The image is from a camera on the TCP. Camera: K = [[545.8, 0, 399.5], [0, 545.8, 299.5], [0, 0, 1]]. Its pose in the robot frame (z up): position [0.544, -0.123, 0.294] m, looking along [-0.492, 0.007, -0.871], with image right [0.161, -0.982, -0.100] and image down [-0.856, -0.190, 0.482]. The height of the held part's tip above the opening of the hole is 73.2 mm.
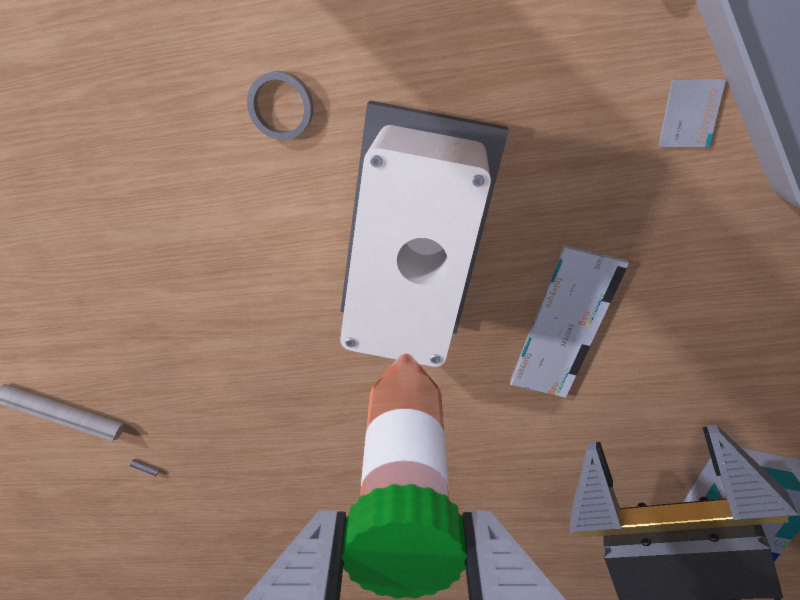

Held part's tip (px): (406, 360)
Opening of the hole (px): (422, 261)
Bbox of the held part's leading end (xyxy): [397, 353, 414, 366]
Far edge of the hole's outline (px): (418, 284)
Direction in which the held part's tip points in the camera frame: [0.02, -0.51, 0.86]
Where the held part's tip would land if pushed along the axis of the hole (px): (419, 272)
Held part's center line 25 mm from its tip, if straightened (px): (399, 405)

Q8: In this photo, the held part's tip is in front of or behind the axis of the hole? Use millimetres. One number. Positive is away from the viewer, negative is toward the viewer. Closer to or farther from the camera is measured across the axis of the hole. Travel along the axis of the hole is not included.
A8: 6

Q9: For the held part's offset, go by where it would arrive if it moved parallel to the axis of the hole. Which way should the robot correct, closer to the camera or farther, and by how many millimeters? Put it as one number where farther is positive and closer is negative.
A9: -6 mm

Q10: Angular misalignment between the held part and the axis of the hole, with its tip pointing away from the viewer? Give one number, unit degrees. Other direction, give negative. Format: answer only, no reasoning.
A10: -1

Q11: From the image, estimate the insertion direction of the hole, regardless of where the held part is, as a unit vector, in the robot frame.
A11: [0.00, 0.00, -1.00]

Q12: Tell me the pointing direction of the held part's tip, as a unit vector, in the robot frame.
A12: [0.01, 0.09, -1.00]

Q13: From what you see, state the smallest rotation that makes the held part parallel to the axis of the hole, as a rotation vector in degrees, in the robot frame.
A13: [-5, 1, 0]

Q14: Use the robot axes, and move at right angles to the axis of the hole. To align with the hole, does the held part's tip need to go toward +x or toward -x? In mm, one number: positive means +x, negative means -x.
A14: 6

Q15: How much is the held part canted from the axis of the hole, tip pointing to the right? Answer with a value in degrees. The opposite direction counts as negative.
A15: -5

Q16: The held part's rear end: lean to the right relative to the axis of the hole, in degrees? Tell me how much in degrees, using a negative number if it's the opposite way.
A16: 5
